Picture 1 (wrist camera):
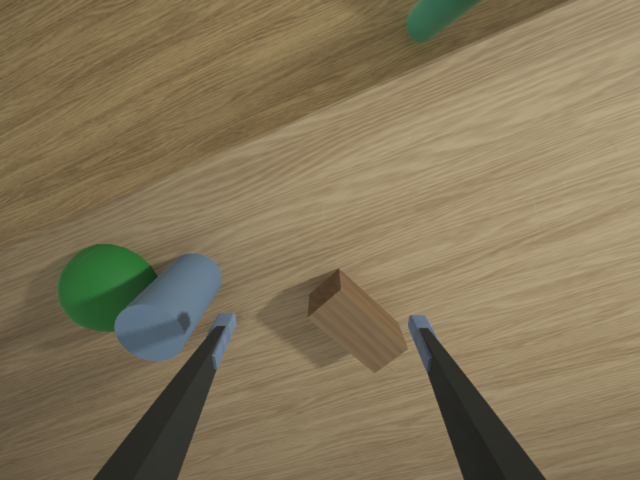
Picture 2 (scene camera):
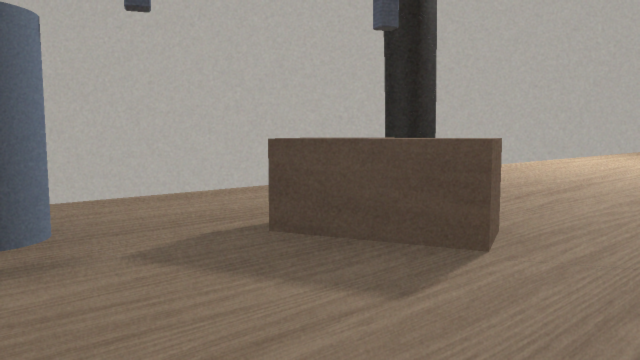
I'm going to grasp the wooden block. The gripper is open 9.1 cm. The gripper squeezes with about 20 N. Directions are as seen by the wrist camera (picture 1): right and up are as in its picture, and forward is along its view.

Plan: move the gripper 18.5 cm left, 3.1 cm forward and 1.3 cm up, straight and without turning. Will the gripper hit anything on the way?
Yes

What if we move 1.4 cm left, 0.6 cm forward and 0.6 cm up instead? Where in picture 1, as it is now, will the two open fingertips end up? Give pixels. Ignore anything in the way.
(213, 304) and (379, 306)

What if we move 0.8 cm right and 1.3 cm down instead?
(251, 343) and (423, 345)

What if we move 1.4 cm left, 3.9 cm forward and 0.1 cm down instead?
(230, 304) and (369, 306)
